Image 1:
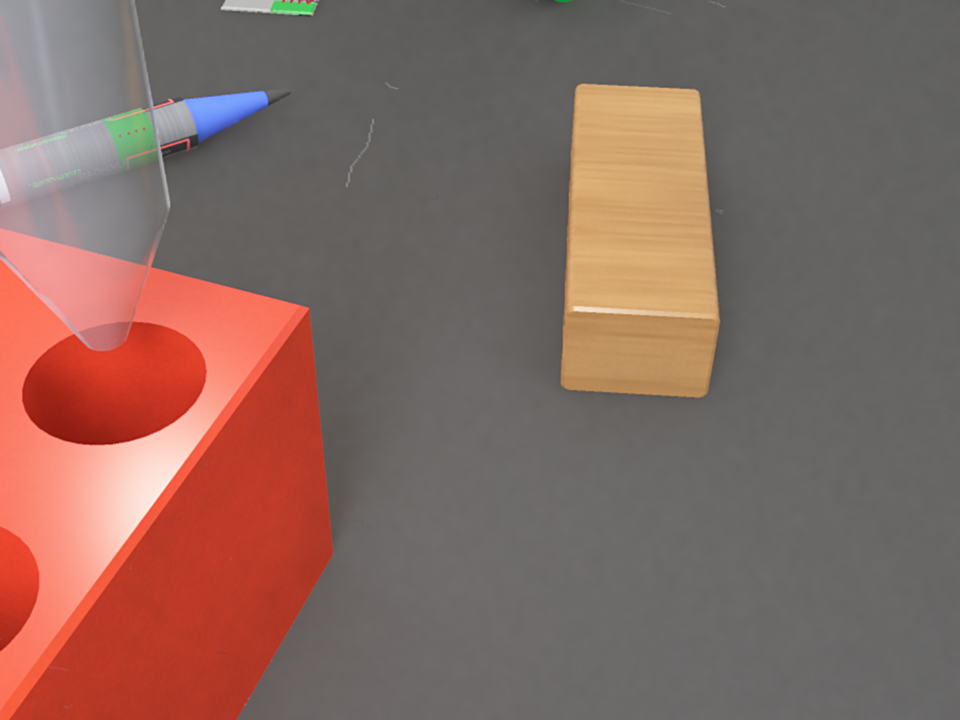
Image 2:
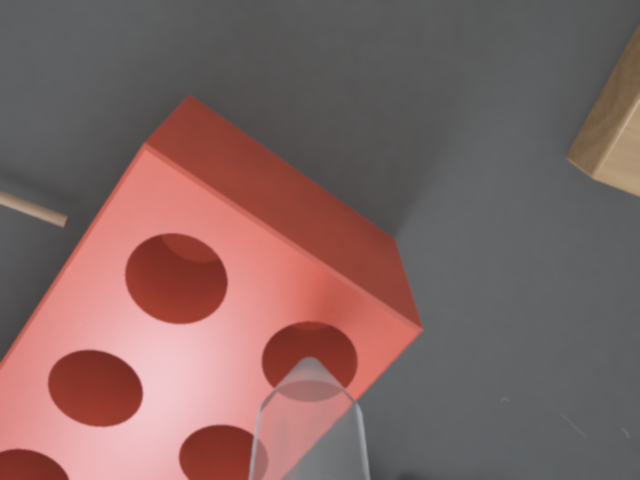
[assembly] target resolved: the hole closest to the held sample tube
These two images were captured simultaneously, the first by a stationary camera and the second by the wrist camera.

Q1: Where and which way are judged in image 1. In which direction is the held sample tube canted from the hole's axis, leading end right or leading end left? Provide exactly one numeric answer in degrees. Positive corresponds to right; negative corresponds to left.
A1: 0
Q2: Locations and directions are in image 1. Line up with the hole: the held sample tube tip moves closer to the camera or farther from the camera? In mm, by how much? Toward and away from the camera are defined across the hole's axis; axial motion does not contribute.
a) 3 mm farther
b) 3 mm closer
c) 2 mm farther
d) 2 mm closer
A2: b
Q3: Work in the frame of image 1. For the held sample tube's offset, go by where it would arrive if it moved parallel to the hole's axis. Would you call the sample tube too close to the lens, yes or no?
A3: No
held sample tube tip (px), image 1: (105, 336)
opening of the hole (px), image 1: (115, 380)
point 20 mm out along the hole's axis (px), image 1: (91, 281)
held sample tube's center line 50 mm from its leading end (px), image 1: (38, 49)
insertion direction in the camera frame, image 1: [-0.01, 0.74, 0.67]
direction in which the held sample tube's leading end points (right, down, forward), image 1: [-0.01, 0.74, 0.67]
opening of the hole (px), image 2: (309, 362)
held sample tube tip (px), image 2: (309, 367)
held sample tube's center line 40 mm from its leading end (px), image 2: (309, 473)
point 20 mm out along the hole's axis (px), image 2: (309, 407)
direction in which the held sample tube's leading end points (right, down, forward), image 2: [0.00, -0.39, 0.92]
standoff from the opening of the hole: 6 mm
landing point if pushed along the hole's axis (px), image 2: (309, 353)
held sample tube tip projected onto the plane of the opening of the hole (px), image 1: (113, 367)
